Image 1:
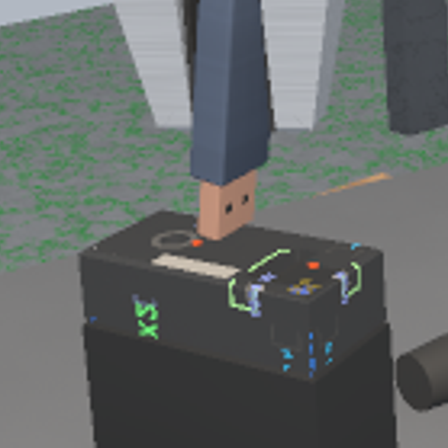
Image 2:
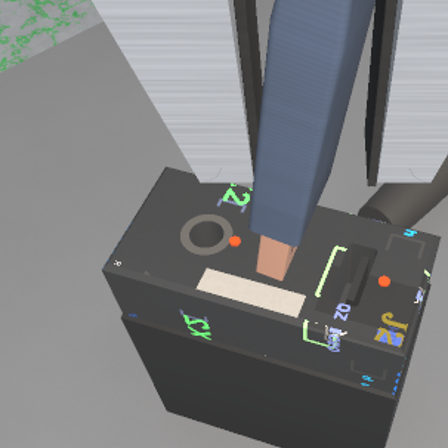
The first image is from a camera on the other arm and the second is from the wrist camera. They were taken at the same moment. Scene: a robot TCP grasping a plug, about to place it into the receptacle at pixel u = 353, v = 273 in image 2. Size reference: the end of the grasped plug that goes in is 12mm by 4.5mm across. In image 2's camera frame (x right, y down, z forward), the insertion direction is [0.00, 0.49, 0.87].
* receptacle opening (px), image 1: (288, 261)
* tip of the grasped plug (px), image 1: (226, 227)
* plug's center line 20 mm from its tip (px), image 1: (231, 130)
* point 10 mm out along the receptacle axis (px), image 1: (285, 211)
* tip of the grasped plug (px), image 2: (281, 248)
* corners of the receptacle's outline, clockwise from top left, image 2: (349, 242), (378, 249), (357, 307), (326, 299)
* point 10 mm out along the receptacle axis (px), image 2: (356, 235)
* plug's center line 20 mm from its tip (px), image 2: (297, 162)
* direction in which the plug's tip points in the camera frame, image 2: [-0.16, 0.43, 0.89]
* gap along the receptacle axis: 6.3 mm
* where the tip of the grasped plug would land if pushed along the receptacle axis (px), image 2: (283, 272)
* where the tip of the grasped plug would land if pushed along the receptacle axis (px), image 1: (228, 258)

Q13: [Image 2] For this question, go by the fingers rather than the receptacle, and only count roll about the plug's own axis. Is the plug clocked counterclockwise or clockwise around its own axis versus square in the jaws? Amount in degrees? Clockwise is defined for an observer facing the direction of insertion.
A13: 19° clockwise

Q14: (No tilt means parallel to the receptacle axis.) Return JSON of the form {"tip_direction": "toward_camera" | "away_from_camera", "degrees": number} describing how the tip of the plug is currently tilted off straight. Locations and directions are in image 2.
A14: {"tip_direction": "away_from_camera", "degrees": 4}

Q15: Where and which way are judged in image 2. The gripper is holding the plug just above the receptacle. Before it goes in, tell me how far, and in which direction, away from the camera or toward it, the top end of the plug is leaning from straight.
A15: 4 degrees, toward the camera

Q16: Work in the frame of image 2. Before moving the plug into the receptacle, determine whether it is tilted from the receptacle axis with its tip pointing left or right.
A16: left

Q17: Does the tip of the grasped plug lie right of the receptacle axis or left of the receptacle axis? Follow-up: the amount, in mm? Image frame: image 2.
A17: 12.0 mm left
